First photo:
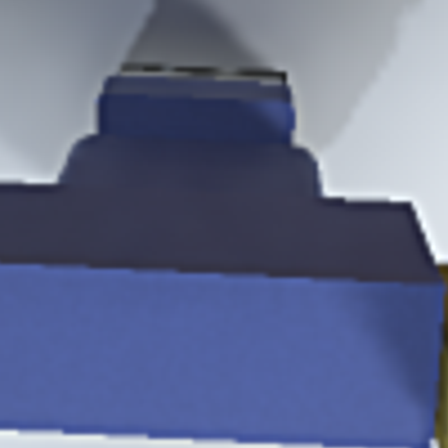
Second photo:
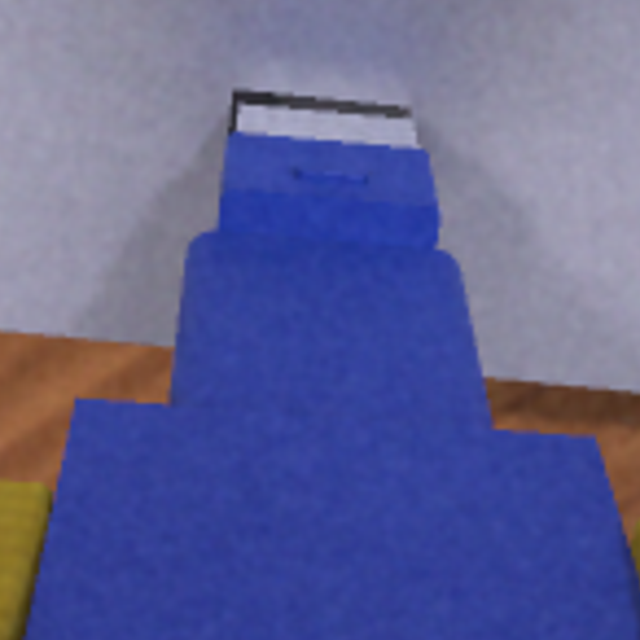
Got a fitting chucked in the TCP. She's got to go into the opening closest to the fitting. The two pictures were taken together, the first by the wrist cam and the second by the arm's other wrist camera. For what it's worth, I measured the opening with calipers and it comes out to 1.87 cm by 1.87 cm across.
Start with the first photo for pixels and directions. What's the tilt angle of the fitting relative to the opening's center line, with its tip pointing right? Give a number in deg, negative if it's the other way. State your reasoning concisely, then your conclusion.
Tip at [196, 151]
50 mm back along its center line: [184, 261]
If it were straight, that would be at [201, 305]
The difference has a component of 15.3 px left
At about 11.5 px/mm, that's 15.3 / 11.5 = 1.3 mm
Its tail end leans asin(1.3 / 50) = 1° that way, so its tip points right
Answer: 1
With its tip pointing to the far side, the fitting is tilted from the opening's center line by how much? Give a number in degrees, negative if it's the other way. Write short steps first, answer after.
Tip at [196, 151]
50 mm back along its center line: [184, 261]
If it were straight, that would be at [201, 305]
The difference has a component of 44.6 px to the near side
At about 10.85 px/mm, that's 44.6 / 10.85 = 4.1 mm
Its tail end leans asin(4.1 / 50) = 5° that way, so its tip points to the far side
Answer: 5
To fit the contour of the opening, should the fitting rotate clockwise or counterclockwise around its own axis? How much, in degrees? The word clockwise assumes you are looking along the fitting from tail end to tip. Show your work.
Across its tip, its midline runs from [120, 147] to [272, 155]
Matched to the opening, that would run from [120, 147] to [272, 155]
So it's rolled about 0°
Answer: 0 degrees
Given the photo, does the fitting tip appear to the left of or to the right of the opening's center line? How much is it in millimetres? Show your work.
Tip at [196, 151], opening at [199, 148]
Gap along the axis ≈ 1.1 mm
Pushed straight in, it lands at [196, 148]
Its miss has a component of 3.4 px left
Scale that way ≈ 8.92 px/mm
Offset = 3.4 / 8.92 = 0.4 mm
Answer: Left, 0.4 mm
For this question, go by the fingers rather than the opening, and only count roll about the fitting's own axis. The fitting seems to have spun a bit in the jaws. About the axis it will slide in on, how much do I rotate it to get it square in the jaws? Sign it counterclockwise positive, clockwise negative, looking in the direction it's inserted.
3°
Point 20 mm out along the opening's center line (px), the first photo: [201, 201]
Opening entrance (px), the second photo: [312, 181]
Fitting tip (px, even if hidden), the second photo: [316, 186]
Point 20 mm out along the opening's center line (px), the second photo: [311, 261]
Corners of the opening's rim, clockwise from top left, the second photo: [232, 88], [412, 107], [390, 271], [216, 254]
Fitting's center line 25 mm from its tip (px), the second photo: [322, 311]
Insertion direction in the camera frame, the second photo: [-0.02, -0.30, 0.95]
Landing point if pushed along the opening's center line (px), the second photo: [316, 182]
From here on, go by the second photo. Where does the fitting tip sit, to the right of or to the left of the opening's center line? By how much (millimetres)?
Right, 0.4 mm
